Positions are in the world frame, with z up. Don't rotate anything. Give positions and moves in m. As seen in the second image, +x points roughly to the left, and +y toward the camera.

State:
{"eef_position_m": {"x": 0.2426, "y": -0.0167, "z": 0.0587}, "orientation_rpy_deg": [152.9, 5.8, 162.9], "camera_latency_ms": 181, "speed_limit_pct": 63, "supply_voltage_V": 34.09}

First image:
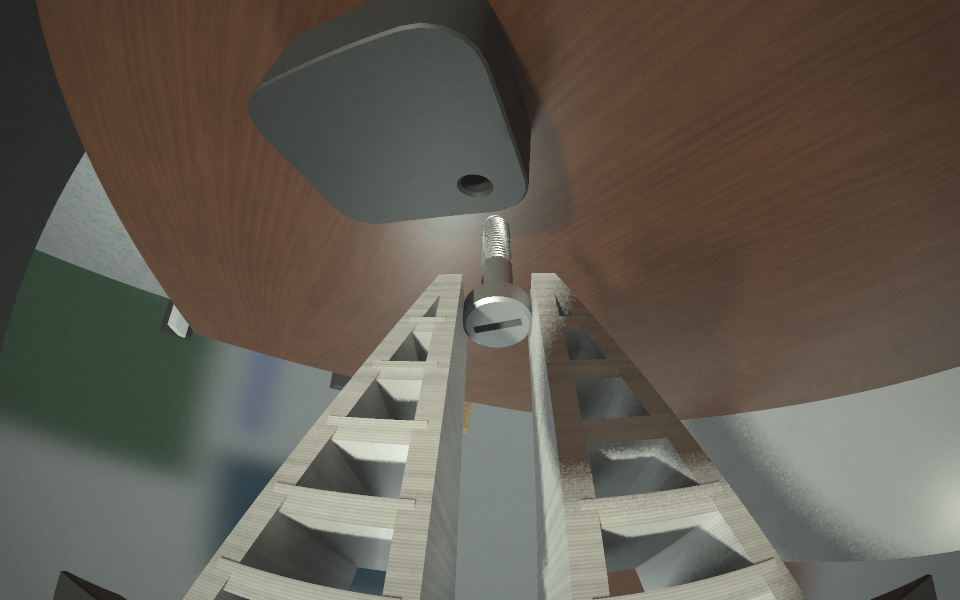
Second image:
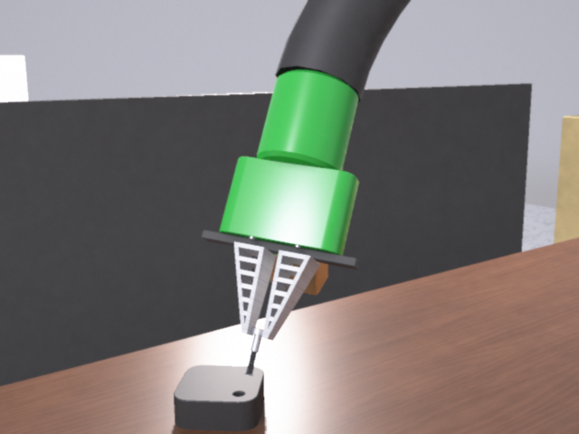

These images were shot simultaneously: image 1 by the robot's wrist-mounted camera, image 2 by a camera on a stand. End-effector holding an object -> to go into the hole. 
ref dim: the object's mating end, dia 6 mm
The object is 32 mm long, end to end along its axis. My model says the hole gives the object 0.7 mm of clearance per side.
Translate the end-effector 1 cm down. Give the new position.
{"x": 0.2426, "y": -0.0167, "z": 0.0487}
